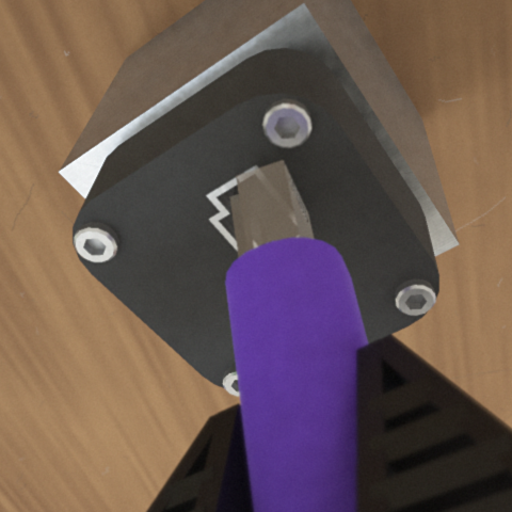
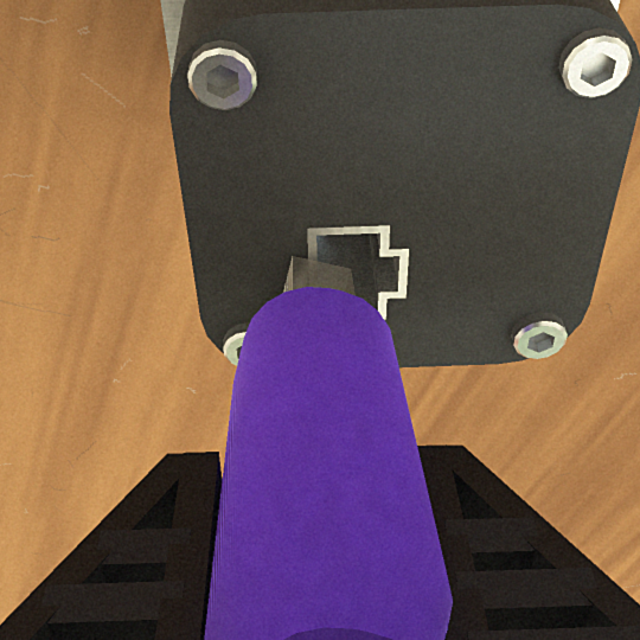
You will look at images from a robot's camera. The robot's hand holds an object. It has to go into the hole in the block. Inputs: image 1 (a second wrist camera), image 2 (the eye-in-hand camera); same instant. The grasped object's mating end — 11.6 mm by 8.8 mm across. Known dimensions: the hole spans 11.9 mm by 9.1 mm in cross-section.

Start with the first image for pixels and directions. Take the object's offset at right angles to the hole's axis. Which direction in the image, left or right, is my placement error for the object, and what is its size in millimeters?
Right, 2 mm
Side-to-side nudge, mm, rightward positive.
-2 mm
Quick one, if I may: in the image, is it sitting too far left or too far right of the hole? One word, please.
right
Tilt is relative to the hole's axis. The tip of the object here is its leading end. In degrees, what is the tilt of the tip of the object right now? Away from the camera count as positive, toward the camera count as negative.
-15°
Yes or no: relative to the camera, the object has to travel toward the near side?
No
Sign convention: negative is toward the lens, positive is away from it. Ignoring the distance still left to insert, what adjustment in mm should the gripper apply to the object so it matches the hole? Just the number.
5
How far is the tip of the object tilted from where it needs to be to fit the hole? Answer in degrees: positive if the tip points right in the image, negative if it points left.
-12°
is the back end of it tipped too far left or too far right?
right
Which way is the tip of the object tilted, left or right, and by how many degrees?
Left, 12 degrees
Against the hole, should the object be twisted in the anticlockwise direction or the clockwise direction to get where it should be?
anticlockwise
